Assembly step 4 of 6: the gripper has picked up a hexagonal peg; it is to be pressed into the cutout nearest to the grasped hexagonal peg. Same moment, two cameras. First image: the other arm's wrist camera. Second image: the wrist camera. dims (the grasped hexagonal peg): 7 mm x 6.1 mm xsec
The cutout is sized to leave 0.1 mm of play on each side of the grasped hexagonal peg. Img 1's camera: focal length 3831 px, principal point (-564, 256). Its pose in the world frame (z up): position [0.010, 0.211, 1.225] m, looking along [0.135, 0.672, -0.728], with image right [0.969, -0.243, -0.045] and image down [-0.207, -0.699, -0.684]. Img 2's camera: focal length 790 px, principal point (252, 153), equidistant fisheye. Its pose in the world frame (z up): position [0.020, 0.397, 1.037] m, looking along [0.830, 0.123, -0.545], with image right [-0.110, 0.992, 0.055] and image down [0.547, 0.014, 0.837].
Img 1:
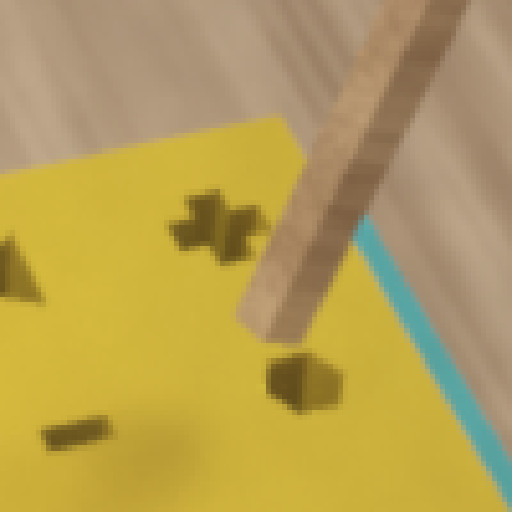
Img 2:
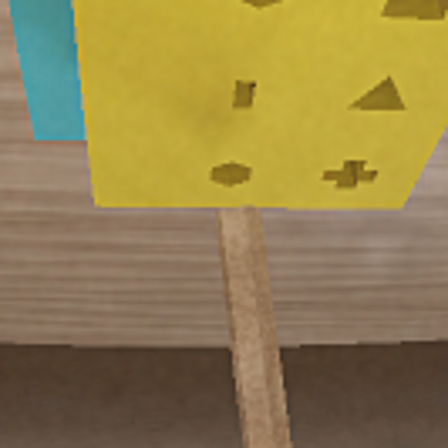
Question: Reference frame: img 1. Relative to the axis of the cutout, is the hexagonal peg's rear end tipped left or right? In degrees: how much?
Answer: 14° right
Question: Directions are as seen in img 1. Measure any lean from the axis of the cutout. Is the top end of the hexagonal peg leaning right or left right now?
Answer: Right
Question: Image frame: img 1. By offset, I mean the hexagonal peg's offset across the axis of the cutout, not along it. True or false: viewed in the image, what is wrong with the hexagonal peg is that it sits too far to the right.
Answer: False
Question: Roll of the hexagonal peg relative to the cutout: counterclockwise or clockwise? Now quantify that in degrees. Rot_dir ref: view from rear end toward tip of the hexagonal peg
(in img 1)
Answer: 8° clockwise
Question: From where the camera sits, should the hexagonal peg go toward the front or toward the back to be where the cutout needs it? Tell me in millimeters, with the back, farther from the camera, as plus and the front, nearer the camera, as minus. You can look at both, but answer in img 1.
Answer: +2 mm
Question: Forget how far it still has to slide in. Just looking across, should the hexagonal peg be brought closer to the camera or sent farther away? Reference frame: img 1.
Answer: farther away
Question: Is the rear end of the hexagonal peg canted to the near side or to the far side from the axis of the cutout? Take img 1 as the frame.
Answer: Far side
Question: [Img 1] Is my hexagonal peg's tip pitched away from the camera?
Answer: No.
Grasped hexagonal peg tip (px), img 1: (270, 322)
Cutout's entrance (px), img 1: (304, 382)
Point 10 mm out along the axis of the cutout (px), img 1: (318, 304)
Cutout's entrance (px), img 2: (230, 174)
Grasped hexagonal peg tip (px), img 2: (237, 210)
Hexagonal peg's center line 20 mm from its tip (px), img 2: (254, 343)
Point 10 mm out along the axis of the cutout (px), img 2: (233, 230)
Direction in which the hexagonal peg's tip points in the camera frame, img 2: [-0.12, -0.97, 0.22]
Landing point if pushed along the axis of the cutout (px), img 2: (234, 160)
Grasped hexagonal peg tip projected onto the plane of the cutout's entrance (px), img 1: (259, 389)
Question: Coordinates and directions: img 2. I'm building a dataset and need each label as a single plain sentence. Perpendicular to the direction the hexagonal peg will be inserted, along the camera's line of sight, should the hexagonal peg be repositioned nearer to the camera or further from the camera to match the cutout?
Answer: It should be repositioned further from the camera.
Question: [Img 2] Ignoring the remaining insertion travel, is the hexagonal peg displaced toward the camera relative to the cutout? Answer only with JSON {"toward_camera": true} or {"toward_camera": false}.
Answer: {"toward_camera": true}
